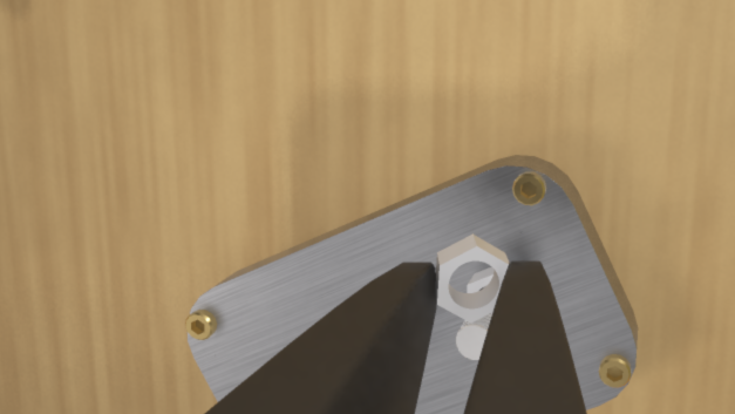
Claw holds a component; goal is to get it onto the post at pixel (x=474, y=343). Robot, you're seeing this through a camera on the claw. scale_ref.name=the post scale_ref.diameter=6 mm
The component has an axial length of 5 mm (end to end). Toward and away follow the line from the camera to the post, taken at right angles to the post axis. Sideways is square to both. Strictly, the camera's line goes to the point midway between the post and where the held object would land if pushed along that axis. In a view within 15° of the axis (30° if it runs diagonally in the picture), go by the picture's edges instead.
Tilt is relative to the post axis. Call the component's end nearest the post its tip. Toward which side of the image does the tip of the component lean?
Left
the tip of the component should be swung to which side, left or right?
right
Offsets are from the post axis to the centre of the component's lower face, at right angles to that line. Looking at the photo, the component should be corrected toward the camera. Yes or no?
No
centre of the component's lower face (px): (469, 270)
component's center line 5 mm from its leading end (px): (474, 284)
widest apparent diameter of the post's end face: 39 px
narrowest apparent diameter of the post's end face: 35 px
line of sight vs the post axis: 31°
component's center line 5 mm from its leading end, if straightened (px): (460, 284)
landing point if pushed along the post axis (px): (474, 263)
